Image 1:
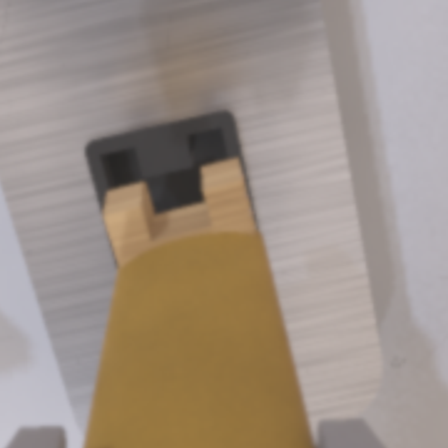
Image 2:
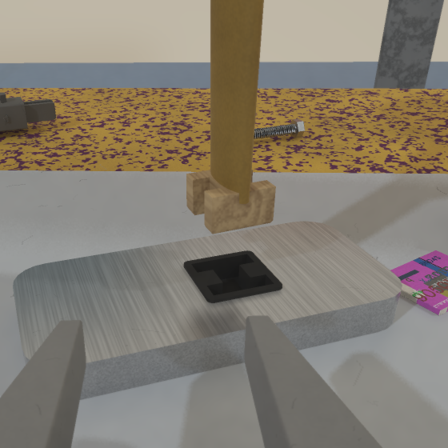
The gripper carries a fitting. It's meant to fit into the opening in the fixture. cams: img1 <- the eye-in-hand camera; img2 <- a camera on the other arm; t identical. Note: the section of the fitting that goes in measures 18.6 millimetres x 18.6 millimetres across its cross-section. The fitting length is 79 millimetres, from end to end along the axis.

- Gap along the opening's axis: 18.3 mm
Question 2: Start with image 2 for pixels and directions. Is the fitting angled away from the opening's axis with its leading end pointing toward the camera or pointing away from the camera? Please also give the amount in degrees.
Away, 0.4 degrees
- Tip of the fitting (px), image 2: [228, 215]
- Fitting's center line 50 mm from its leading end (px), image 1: [192, 404]
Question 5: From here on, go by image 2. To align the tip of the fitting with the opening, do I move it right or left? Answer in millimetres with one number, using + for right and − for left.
1.6
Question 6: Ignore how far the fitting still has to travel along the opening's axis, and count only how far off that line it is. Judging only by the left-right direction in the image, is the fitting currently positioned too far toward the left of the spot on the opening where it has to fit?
Yes
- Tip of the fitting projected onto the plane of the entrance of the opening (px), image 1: [188, 191]
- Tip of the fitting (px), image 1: [189, 234]
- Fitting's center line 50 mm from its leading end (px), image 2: [234, 26]
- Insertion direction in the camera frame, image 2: [0.03, 0.84, 0.54]
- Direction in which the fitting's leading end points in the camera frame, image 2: [0.03, 0.84, 0.54]
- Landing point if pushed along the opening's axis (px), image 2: [226, 270]
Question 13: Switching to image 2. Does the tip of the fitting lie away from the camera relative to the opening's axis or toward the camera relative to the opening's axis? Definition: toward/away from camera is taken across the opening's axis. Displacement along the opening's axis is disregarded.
Away
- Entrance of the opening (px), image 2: [231, 273]
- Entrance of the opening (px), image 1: [174, 199]
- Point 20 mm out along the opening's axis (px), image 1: [174, 246]
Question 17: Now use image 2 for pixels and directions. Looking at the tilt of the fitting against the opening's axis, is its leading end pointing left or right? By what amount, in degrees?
Right, 0.5 degrees
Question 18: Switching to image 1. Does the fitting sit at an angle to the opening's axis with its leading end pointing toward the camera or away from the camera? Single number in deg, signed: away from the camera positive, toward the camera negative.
0.5
